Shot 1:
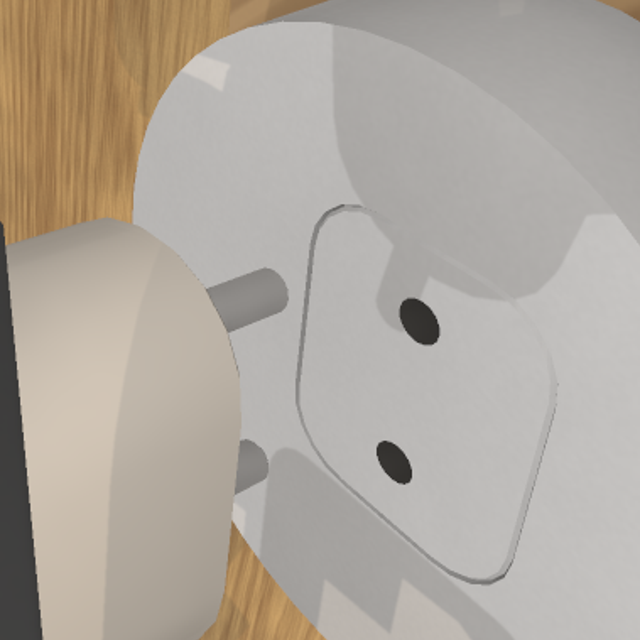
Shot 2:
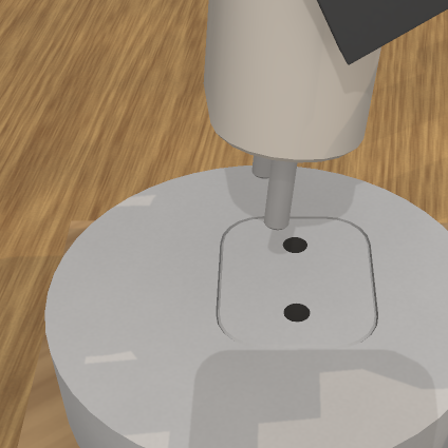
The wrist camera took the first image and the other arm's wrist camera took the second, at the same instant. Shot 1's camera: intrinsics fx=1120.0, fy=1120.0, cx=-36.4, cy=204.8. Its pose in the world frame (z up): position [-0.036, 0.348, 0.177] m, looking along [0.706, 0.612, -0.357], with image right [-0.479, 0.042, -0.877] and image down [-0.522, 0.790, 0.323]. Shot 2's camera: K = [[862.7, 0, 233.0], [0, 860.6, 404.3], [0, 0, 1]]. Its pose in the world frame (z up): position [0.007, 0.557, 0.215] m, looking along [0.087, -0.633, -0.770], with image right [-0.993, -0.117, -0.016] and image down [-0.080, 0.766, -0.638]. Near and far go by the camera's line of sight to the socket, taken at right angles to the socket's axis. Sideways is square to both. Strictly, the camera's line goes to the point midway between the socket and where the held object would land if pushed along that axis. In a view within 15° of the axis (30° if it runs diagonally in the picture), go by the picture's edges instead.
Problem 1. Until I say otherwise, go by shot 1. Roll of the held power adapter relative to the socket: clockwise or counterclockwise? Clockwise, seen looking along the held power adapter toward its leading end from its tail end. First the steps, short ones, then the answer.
Across its leading end, its midline runs from (253, 475) to (275, 269)
Matched to the socket, that would run from (243, 468) to (287, 275)
So it's rolled about 7° counterclockwise
So: counterclockwise

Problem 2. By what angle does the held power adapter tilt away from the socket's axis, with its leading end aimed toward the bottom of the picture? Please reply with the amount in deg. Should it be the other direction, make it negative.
1

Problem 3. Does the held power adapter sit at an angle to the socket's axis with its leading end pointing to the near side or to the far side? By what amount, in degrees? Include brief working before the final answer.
If it were straight, the held power adapter would be seen about 59° from end-on
It's seen about 48° from end-on
Its tail end leans 59 - 48 = 11° to the near side, so its leading end points to the far side
So: far side, 11°
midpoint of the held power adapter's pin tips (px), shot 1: (264, 376)
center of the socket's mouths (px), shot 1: (406, 395)
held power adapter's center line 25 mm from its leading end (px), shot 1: (60, 465)
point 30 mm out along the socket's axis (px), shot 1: (162, 522)
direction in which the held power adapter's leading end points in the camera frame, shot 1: [0.83, -0.23, 0.51]
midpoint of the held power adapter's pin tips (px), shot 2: (269, 198)
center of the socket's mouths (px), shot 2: (295, 277)
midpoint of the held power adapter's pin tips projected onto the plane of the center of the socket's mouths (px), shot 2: (268, 258)
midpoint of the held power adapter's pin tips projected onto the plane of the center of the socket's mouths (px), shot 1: (372, 324)
